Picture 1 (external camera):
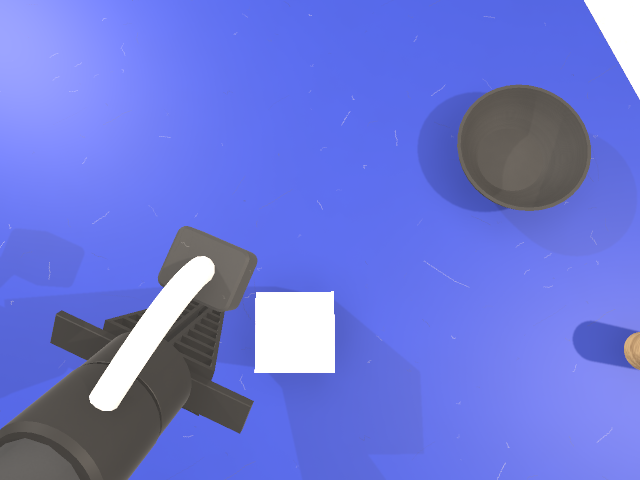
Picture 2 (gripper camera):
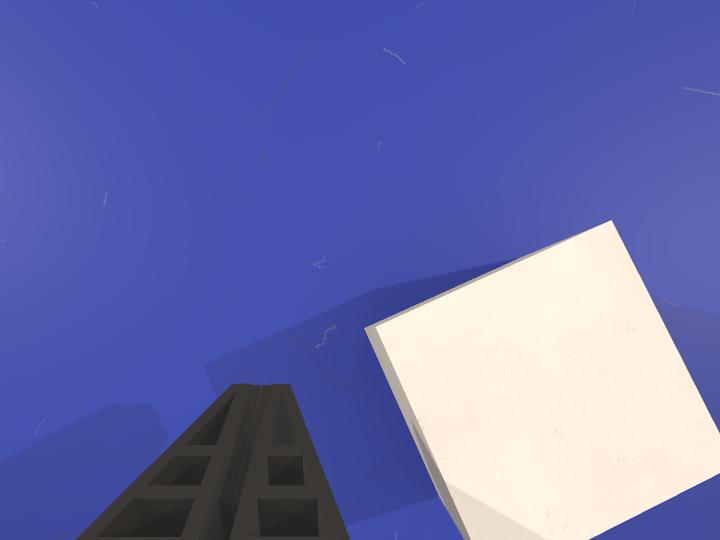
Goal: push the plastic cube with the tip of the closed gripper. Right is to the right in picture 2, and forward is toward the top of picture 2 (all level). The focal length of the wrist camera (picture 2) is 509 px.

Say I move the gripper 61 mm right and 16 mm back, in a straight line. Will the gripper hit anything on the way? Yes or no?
Yes
